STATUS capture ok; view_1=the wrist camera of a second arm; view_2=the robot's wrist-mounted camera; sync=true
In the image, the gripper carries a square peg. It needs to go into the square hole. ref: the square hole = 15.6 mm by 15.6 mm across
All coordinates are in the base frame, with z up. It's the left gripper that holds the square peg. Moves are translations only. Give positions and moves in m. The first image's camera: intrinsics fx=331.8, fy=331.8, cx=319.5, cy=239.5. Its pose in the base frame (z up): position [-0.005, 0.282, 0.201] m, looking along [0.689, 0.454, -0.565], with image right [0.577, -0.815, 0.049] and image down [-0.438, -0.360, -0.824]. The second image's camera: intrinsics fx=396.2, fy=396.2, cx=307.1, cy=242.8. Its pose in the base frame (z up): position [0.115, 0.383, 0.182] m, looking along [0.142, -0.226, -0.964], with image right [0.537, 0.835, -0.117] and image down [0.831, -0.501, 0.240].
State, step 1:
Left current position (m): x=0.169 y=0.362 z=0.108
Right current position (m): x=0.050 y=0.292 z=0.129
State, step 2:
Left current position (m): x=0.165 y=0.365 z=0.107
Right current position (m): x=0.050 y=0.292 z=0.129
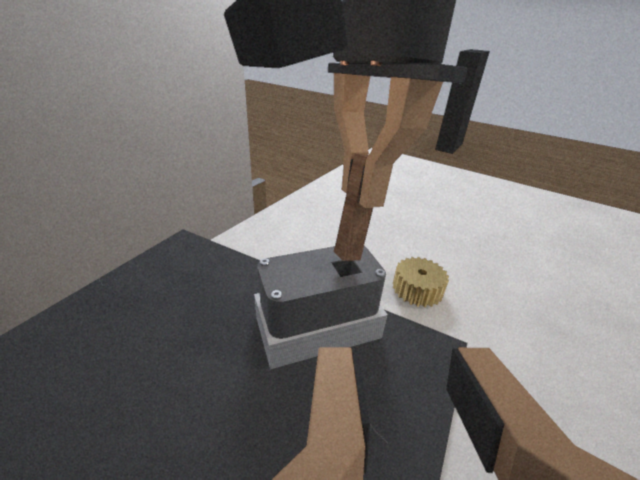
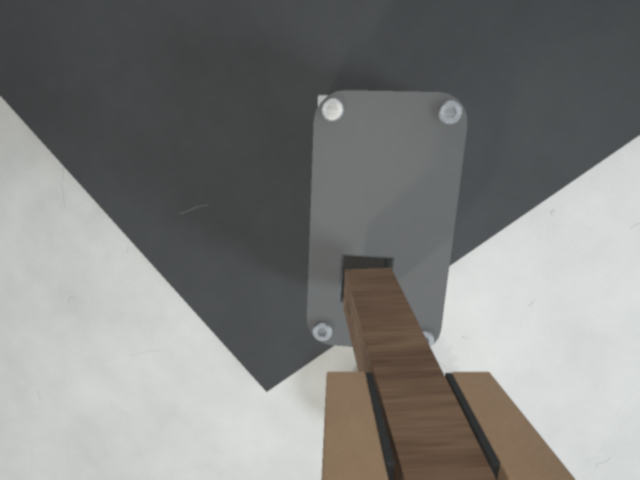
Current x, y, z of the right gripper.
x=0.050 y=0.292 z=0.129
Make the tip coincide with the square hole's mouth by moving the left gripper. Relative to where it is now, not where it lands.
x=0.001 y=0.000 z=-0.010
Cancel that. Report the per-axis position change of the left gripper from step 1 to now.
x=-0.004 y=0.003 z=-0.001
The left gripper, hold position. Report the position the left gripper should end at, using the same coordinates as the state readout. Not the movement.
x=0.165 y=0.365 z=0.107
